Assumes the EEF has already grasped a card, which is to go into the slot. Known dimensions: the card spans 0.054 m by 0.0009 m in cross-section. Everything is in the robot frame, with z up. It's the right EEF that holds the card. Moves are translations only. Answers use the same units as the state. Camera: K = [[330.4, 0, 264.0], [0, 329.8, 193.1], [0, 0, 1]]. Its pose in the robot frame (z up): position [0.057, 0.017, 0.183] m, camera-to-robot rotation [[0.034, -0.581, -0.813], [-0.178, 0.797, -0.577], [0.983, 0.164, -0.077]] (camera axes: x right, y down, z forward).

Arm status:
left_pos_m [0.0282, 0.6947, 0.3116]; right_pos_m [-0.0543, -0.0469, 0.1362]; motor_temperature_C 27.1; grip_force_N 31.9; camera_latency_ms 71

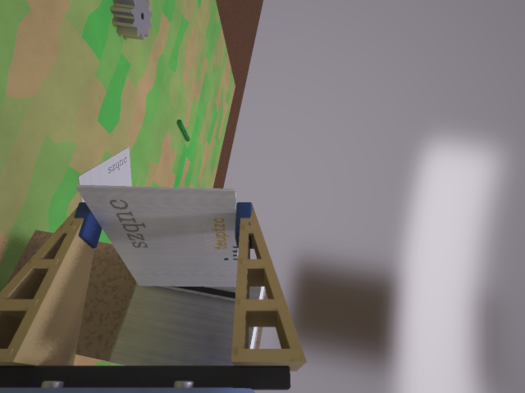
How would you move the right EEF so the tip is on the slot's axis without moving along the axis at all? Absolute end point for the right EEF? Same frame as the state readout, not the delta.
[-0.0543, -0.0472, 0.1373]
